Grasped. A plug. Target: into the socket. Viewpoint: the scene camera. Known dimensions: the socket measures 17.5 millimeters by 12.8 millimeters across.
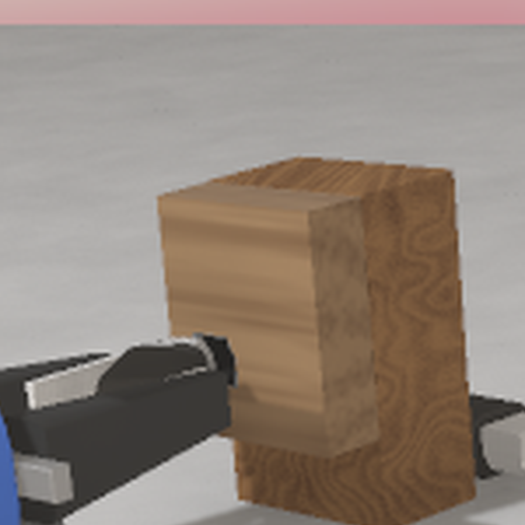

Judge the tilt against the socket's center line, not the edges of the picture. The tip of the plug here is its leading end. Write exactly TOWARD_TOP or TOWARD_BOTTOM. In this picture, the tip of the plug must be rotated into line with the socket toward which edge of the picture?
TOWARD_BOTTOM

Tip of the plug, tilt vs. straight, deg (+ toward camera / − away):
-28°

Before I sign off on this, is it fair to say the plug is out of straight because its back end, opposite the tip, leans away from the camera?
No

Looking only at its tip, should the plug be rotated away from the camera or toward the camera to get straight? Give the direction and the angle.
Toward the camera, 28°

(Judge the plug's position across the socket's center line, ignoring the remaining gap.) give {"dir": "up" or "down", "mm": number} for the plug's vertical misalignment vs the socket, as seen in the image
{"dir": "up", "mm": 2}

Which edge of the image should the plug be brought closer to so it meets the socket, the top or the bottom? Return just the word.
bottom

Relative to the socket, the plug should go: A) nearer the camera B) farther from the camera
A
